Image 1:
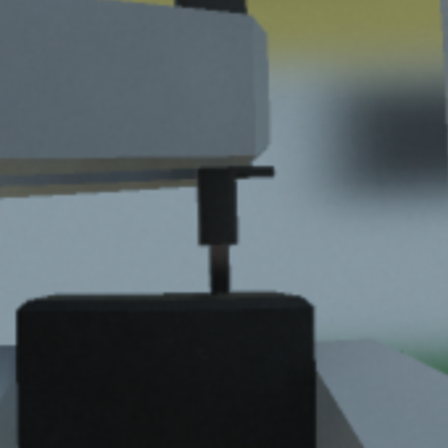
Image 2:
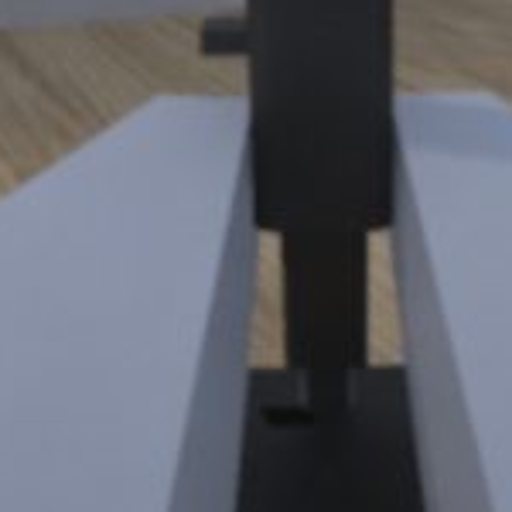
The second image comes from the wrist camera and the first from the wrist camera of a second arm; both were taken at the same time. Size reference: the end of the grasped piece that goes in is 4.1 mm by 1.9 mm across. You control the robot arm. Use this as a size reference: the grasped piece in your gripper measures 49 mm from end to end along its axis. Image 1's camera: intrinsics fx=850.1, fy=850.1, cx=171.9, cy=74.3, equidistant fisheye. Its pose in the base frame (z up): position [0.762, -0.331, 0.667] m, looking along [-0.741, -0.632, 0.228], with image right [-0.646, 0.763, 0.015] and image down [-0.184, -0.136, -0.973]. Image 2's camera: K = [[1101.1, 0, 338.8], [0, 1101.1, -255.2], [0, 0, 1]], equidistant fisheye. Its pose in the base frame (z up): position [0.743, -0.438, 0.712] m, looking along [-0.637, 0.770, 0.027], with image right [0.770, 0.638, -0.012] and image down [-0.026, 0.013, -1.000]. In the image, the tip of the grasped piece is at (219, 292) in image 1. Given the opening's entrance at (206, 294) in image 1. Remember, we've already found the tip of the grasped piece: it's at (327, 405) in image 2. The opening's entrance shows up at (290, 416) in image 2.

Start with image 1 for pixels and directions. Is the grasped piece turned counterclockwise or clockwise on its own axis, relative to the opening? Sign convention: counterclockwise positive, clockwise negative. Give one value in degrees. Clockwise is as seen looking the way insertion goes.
0
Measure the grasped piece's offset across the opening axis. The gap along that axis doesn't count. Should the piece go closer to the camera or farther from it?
Farther
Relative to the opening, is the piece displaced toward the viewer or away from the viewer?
Toward the viewer
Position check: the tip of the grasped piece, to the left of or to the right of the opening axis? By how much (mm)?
1.3 mm right
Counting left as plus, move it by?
1.3 mm
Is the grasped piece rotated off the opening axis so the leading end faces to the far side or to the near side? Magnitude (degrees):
0°
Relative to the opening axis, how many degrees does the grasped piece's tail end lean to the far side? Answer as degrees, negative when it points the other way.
0
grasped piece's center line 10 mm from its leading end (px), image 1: (216, 192)
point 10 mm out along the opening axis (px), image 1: (204, 197)
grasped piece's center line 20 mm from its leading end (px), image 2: (323, 173)
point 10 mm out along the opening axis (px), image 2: (286, 305)
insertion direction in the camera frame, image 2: [0.01, 1.00, 0.00]
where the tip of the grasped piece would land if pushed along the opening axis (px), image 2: (327, 407)
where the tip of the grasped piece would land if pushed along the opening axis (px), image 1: (219, 294)
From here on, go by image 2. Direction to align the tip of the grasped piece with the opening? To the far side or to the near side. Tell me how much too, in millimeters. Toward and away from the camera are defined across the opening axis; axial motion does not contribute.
1.1 mm to the near side
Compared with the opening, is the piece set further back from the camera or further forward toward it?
Further back
